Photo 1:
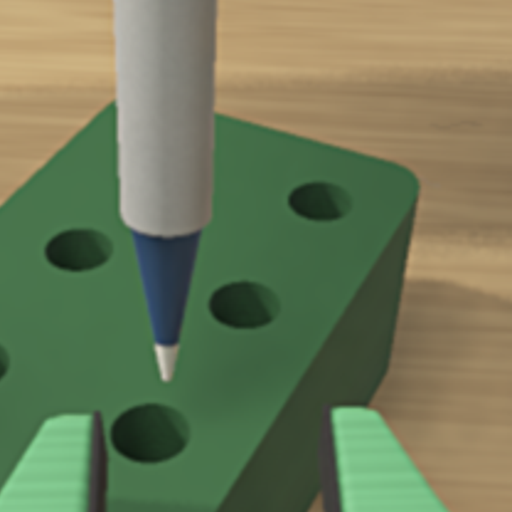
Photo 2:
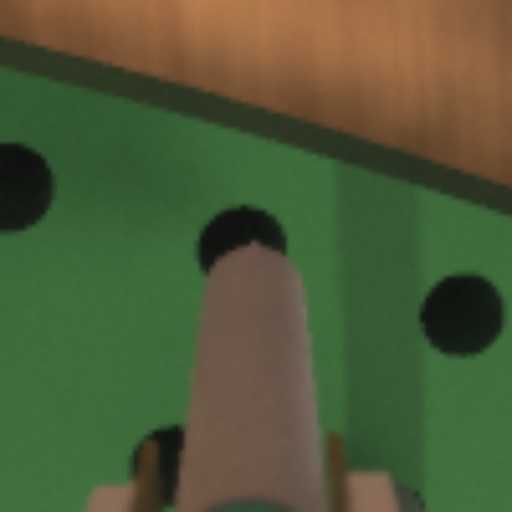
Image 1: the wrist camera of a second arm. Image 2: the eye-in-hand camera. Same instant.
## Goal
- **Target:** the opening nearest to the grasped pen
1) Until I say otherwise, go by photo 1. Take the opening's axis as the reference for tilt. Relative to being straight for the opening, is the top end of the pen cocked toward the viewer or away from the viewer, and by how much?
Away from the viewer, 8°
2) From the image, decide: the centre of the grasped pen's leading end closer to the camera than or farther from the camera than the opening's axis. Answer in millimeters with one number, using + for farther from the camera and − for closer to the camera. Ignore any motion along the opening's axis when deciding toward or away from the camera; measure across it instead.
-0.6
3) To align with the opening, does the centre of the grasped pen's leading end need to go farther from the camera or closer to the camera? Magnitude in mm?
0.6 mm farther
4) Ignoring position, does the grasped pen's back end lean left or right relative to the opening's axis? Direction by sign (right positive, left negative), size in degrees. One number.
2
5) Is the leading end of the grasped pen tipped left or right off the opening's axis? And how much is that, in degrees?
2 degrees left
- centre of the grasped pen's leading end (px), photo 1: [167, 378]
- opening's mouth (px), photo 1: [150, 432]
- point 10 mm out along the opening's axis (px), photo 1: [146, 383]
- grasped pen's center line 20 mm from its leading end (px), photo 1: [166, 247]
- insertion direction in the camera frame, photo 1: [-0.01, 0.64, 0.77]
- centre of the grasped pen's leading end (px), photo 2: [254, 247]
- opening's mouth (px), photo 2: [242, 250]
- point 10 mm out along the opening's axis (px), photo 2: [253, 267]
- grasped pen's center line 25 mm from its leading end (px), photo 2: [253, 295]
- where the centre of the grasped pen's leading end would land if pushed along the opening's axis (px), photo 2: [241, 228]
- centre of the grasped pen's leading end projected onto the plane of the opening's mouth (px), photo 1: [170, 434]
